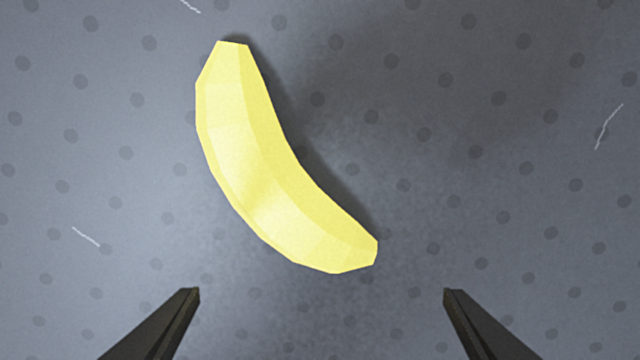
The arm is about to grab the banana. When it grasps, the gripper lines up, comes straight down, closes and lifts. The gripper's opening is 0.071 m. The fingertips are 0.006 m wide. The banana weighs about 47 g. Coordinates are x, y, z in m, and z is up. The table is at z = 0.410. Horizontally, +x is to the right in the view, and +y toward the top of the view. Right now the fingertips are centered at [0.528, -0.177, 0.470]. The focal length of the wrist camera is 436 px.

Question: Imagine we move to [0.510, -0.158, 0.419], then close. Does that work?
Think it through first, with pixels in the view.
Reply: Open fingertips: [185, 182] and [365, 183]
Their height above the table: 0.009 m
Way in: clear.
The fingers overlap it by 0.018 m from their tips.
Width at the pads: 0.040 m
Once gripped, the pads press on it about 15° from head-on.
Weight: about 47 g
Center of mass: [275, 179], 0.003 m horizontally from the middle of where it's gripped
The pads can hold that.
Answer: Yes.

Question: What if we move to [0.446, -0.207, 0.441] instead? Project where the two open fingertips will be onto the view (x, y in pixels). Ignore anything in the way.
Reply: [10, 323] and [198, 324]

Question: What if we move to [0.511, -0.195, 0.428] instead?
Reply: [190, 277] and [369, 278]

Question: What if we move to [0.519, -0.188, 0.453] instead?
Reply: [189, 294] and [399, 295]
